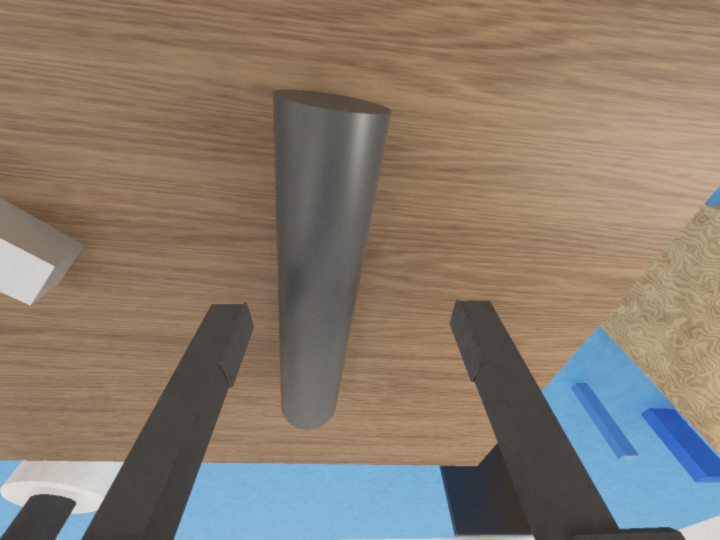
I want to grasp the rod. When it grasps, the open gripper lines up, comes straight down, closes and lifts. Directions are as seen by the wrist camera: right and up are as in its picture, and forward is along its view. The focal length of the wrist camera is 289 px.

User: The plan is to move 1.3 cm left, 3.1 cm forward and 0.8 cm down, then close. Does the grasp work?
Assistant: Yes

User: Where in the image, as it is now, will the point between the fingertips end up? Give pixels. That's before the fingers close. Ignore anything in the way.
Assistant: (330, 319)

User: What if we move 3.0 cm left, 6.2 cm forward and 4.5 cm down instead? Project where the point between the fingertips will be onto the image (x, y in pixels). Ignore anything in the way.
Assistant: (309, 367)
